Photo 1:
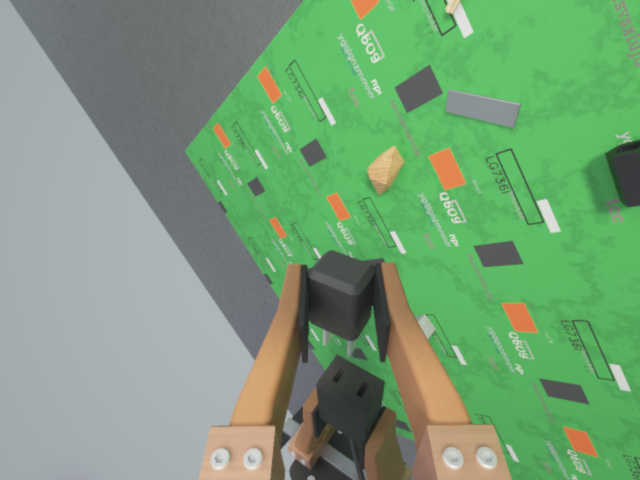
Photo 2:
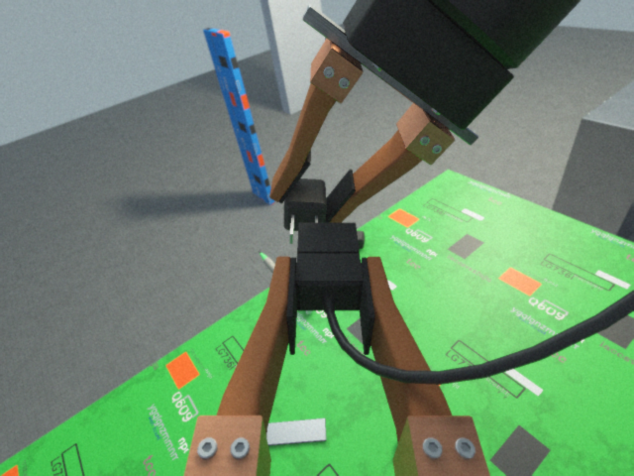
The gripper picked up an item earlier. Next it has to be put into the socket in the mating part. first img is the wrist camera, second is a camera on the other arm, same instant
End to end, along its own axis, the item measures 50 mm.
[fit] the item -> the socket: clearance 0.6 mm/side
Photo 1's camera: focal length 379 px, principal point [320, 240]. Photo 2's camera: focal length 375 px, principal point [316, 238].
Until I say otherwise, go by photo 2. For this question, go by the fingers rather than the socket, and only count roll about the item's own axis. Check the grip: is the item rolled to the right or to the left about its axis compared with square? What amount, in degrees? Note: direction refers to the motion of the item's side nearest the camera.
left, 29.9°
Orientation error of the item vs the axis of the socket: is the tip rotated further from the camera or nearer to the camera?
nearer
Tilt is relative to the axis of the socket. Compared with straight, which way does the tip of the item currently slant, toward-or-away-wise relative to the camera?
Toward the camera
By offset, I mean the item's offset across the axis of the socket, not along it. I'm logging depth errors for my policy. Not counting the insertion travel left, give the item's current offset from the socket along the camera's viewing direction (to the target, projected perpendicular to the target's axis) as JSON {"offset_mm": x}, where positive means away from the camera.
{"offset_mm": 8.9}
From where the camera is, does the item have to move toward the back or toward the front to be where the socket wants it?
front
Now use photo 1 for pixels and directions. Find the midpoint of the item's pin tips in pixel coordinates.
[339, 346]
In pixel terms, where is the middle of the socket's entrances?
[350, 382]
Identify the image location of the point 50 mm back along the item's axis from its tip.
[342, 267]
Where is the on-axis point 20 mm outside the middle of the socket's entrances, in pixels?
[350, 358]
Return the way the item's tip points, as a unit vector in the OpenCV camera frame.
[0.01, 0.79, 0.61]
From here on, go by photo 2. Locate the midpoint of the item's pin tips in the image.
[303, 239]
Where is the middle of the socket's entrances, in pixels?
[326, 237]
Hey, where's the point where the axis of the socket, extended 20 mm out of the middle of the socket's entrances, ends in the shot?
[326, 212]
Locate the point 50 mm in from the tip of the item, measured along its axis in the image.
[305, 191]
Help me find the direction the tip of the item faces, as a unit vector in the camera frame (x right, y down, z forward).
[0.00, 0.59, -0.80]
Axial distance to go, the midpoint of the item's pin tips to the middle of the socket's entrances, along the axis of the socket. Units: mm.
8.2 mm
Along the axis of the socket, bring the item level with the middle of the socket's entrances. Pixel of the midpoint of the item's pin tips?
[303, 250]
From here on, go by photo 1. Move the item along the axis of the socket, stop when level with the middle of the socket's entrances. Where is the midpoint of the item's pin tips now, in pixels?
[339, 355]
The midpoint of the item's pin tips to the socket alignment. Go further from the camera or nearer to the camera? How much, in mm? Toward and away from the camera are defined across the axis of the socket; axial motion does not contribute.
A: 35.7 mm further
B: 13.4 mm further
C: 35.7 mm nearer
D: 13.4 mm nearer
D
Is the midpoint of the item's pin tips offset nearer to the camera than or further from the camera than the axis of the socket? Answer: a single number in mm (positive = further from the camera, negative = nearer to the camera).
13.4
